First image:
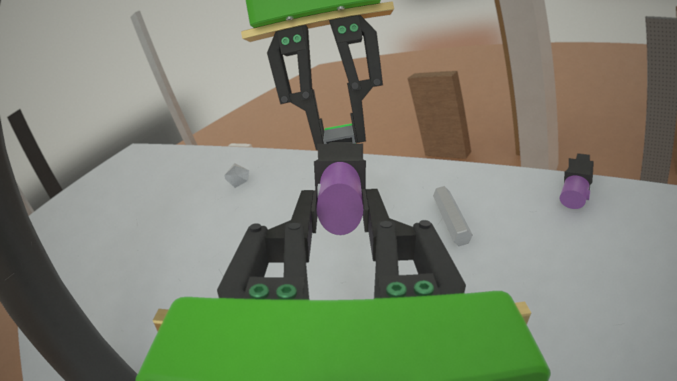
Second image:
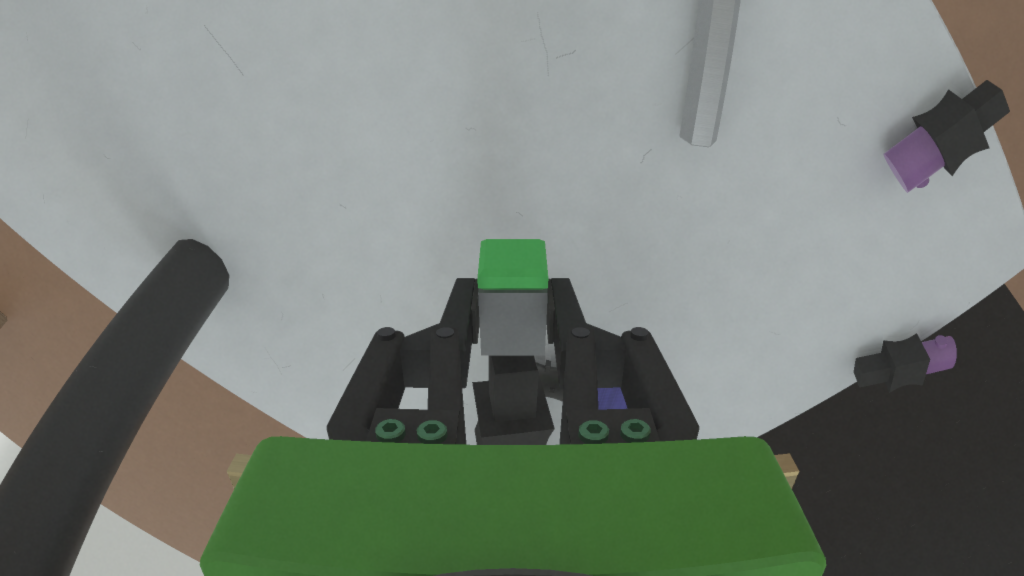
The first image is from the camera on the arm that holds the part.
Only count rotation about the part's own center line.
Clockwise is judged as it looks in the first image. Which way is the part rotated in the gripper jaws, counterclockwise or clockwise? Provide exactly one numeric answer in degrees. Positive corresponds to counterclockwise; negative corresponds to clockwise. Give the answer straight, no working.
0

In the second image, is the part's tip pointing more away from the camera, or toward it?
Toward
